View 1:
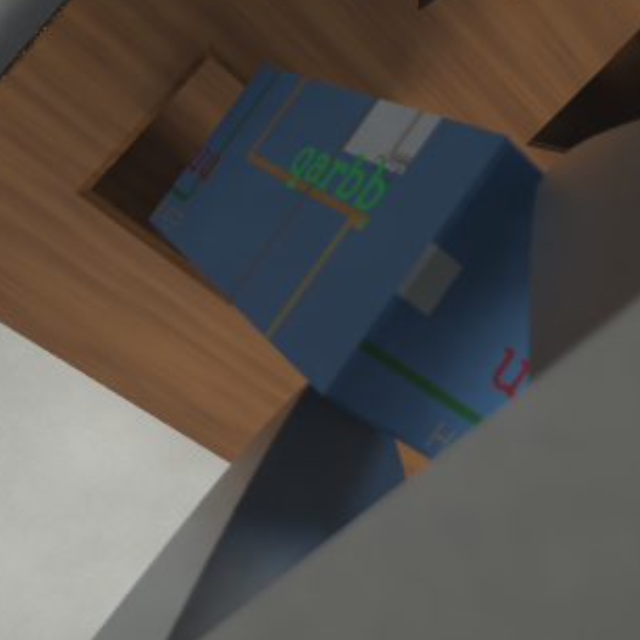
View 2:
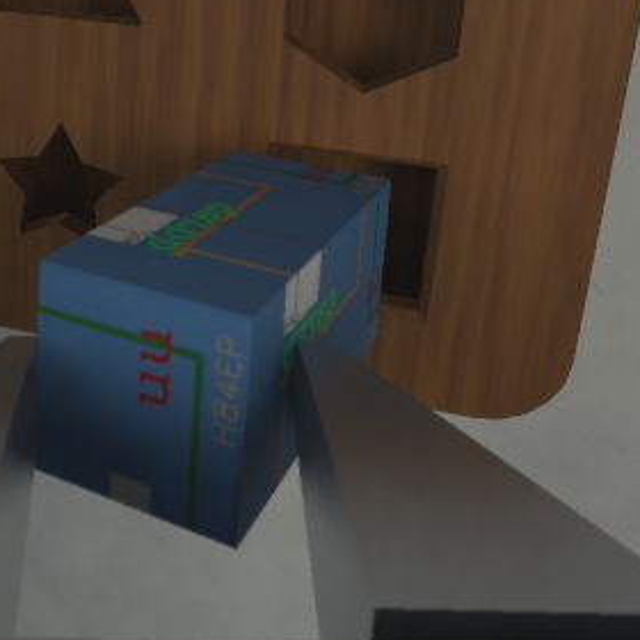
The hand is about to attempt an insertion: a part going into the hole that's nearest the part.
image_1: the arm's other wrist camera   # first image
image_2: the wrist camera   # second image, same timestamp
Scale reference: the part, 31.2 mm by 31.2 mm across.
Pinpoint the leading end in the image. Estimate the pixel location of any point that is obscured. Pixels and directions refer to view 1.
[275, 194]

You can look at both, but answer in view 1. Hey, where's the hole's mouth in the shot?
[220, 184]

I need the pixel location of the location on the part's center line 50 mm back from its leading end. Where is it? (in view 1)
[416, 280]

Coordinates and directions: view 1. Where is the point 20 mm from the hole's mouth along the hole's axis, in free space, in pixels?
[227, 223]

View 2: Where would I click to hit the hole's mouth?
[347, 232]

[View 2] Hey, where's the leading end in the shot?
[304, 240]

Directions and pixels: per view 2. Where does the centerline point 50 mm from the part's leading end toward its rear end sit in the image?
[198, 339]

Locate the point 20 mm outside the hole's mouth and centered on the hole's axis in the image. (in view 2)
[342, 279]

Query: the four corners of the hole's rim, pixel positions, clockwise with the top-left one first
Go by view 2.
[275, 149], [439, 171], [419, 315], [263, 288]

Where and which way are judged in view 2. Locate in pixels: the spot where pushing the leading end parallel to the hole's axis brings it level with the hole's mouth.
[310, 208]

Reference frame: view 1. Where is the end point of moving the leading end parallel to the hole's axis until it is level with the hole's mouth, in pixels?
[266, 167]

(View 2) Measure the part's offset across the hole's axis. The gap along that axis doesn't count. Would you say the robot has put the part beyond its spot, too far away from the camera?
No

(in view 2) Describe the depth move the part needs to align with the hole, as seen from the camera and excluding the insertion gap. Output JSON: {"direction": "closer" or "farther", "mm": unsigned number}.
{"direction": "farther", "mm": 4}

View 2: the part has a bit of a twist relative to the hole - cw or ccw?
ccw

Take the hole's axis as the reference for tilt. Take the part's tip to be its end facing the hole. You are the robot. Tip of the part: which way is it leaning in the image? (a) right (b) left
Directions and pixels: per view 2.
a

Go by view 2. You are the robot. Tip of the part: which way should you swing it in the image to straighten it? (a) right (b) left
b

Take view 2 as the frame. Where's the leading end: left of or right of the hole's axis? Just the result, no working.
left

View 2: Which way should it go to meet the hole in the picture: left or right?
Right

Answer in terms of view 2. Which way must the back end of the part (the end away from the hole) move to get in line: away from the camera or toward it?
Away from the camera

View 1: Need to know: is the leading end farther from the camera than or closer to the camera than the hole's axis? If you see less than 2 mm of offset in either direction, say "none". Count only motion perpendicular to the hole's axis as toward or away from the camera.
none
